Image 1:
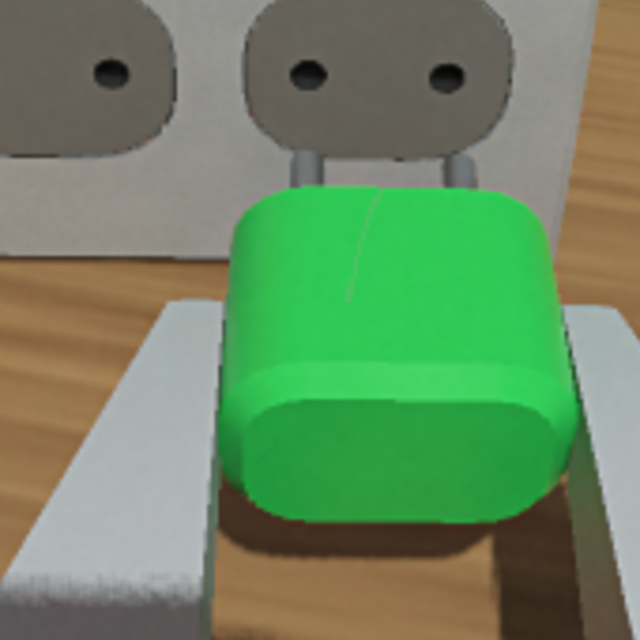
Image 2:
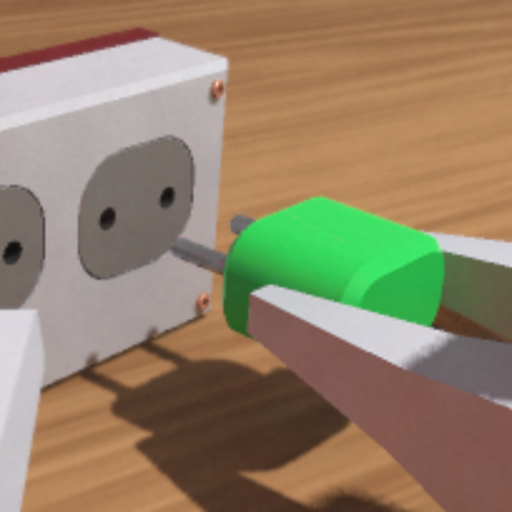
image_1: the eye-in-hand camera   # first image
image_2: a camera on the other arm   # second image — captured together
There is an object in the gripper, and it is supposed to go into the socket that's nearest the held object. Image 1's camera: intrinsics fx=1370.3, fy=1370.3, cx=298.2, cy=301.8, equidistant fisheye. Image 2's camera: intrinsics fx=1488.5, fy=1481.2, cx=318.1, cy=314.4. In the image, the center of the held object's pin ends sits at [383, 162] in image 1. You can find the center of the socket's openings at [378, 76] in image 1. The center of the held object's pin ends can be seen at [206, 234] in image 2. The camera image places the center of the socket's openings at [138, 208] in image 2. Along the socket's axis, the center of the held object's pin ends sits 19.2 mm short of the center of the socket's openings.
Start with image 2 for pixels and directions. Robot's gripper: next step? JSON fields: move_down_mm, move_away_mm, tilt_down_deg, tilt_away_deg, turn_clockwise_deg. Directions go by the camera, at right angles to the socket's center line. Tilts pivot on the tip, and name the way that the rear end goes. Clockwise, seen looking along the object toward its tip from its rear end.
{"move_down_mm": 0.0, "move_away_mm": 0.1, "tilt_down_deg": 0, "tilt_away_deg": 0, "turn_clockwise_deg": 0}

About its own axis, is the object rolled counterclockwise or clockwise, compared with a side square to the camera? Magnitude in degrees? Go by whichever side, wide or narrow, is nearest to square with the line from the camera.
counterclockwise, 28 deg
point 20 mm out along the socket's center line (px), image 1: [383, 166]
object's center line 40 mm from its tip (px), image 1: [395, 400]
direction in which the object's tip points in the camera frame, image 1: [0.01, -0.69, 0.72]
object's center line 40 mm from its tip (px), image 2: [362, 295]
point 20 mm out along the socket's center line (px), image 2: [209, 235]
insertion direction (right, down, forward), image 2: [-0.80, -0.32, 0.50]
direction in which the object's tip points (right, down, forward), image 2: [-0.80, -0.33, 0.50]
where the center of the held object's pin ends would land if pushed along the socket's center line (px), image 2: [138, 208]
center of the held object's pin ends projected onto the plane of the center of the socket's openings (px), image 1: [377, 76]
